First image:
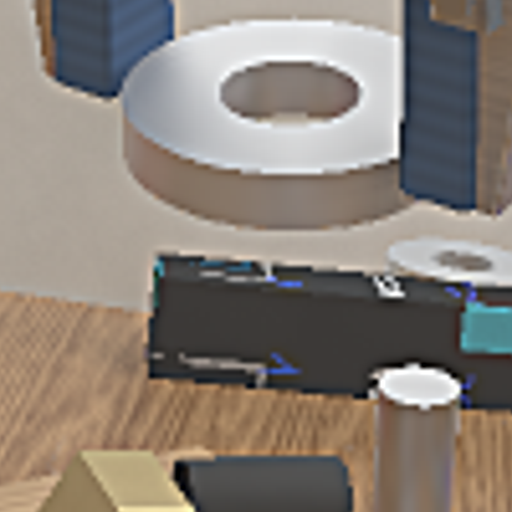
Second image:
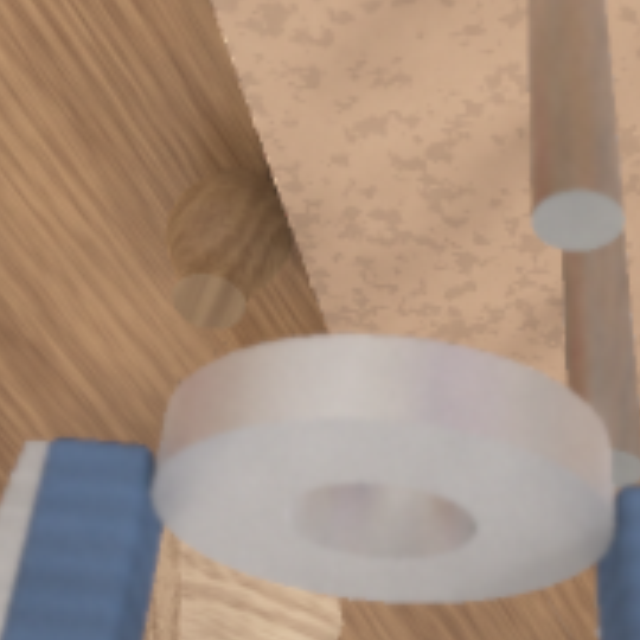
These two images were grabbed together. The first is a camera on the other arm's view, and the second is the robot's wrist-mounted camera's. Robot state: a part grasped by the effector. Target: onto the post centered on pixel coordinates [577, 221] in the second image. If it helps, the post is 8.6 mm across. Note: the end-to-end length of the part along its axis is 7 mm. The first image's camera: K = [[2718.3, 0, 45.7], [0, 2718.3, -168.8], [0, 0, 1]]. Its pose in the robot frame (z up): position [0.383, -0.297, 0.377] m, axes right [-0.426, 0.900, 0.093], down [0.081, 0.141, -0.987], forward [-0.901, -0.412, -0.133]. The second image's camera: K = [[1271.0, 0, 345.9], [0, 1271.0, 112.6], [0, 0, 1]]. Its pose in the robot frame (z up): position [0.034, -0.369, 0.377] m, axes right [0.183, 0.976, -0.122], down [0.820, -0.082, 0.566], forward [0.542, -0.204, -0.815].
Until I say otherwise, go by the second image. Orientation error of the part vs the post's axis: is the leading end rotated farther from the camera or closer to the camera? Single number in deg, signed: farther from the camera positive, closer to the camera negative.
-5.9
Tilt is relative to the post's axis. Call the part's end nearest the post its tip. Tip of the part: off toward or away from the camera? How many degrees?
Toward, 5.9°
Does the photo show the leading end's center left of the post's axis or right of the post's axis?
Left
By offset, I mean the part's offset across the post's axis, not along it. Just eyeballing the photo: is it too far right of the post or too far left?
It's too far left.
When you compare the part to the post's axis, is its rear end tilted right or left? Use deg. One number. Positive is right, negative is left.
-0.2
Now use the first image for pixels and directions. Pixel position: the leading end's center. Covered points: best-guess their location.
[290, 148]
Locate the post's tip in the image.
[419, 386]
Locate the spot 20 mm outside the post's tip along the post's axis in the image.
[430, 214]
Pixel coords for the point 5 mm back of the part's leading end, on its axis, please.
[290, 106]
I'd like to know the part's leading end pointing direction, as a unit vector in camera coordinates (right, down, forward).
[0.04, 0.93, 0.37]
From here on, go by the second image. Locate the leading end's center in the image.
[385, 443]
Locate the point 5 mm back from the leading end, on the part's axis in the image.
[381, 502]
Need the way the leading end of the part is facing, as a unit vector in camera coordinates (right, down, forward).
[0.08, -0.77, 0.63]
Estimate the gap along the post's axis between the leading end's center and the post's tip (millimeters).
23.6
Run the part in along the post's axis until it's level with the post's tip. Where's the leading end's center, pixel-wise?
[402, 222]
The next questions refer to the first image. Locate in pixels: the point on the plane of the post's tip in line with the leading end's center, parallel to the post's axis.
[281, 347]
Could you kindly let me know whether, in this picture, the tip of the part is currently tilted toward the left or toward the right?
The tip is tilted toward the right.
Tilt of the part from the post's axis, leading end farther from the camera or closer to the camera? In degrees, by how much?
5.2 degrees farther
